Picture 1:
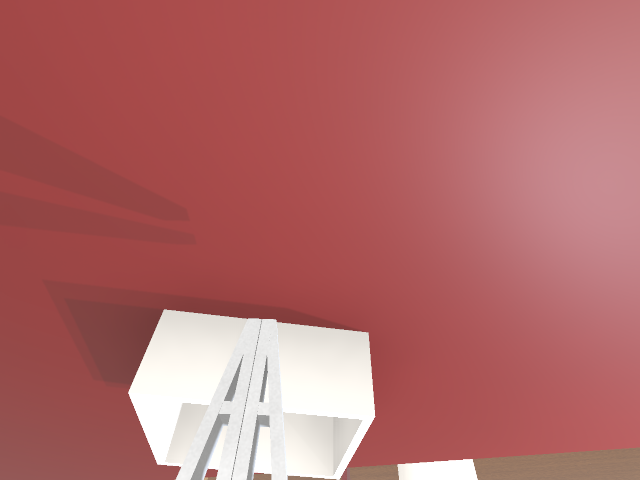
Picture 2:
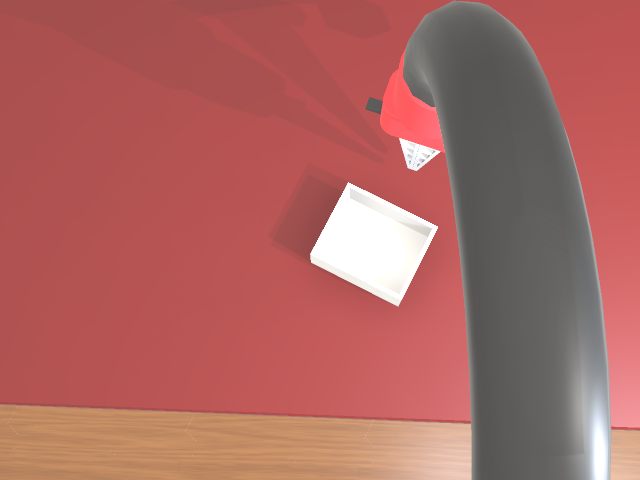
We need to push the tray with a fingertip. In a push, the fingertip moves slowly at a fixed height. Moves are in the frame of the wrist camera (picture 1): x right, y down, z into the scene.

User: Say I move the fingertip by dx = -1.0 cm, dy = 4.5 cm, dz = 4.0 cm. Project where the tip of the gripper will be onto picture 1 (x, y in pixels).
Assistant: (254, 406)

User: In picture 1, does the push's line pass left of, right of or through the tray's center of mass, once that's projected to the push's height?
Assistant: Through it

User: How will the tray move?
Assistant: It slides along with almost no turn.
